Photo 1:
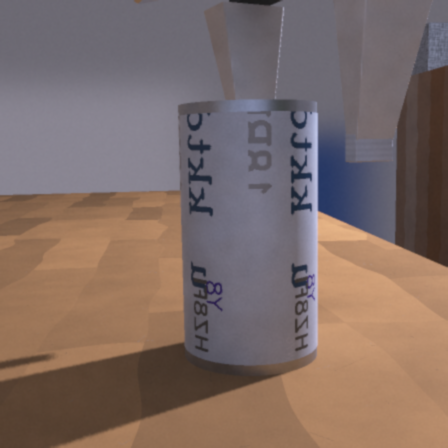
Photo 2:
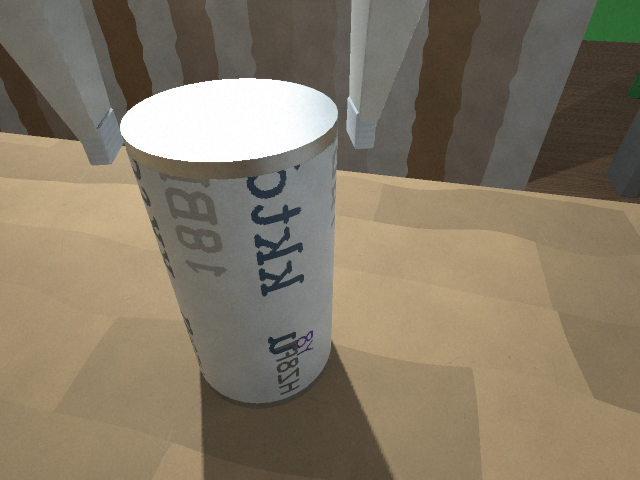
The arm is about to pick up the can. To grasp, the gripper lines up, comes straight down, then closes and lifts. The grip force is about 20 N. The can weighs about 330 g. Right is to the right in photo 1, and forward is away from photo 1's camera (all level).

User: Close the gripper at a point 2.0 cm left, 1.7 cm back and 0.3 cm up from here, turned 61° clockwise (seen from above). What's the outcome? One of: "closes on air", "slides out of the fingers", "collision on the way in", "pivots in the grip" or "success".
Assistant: success
